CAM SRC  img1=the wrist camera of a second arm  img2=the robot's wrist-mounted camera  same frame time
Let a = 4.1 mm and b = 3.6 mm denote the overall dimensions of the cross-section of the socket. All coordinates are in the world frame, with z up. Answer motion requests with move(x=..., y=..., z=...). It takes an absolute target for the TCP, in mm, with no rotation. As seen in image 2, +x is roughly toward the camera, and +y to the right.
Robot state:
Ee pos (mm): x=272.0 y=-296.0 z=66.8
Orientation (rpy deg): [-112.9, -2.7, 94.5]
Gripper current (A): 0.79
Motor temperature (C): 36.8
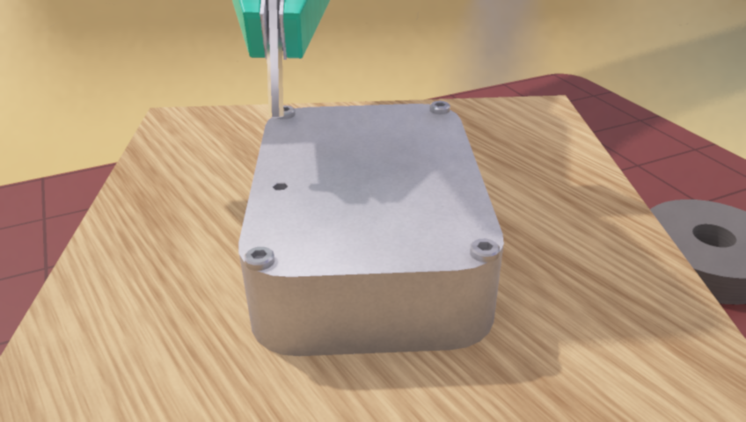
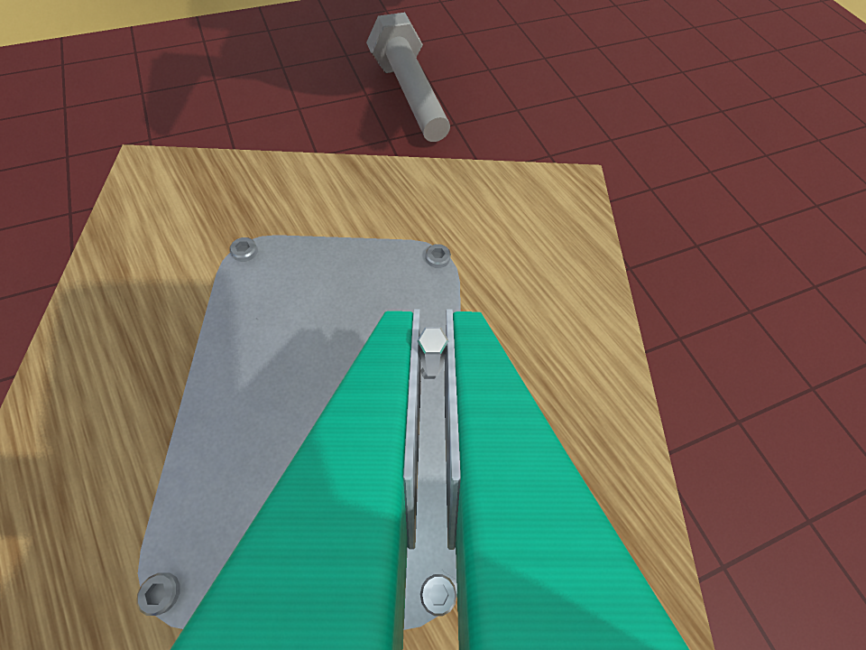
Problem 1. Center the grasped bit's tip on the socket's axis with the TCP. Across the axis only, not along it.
move(x=265.9, y=-296.4, z=66.8)
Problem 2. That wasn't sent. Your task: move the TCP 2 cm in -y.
move(x=272.0, y=-316.0, z=66.8)
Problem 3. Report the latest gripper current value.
0.79 A
